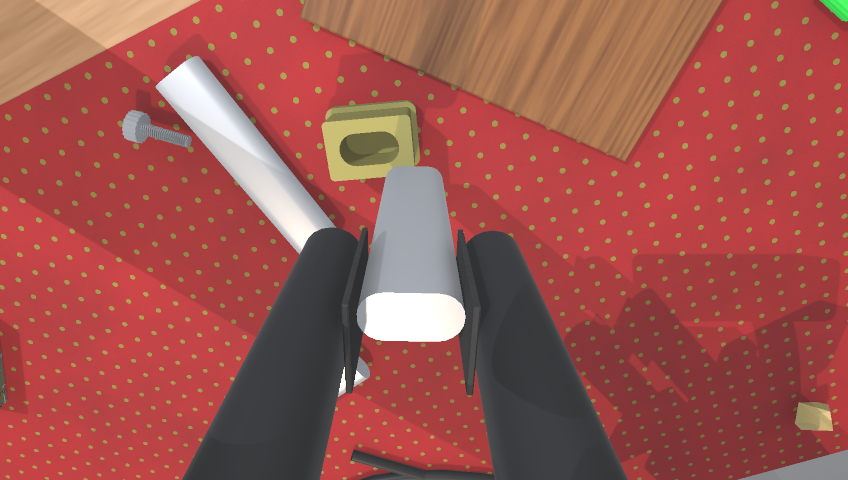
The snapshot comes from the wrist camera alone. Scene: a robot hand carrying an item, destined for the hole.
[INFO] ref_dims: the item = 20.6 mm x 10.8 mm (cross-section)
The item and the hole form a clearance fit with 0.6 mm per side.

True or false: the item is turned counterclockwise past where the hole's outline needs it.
False
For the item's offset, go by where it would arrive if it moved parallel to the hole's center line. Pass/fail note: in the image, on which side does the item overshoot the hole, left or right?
Right
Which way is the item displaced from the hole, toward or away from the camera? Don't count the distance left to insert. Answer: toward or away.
away
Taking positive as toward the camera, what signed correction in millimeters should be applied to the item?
+6.5 mm
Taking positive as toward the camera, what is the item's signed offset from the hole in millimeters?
-6.5 mm
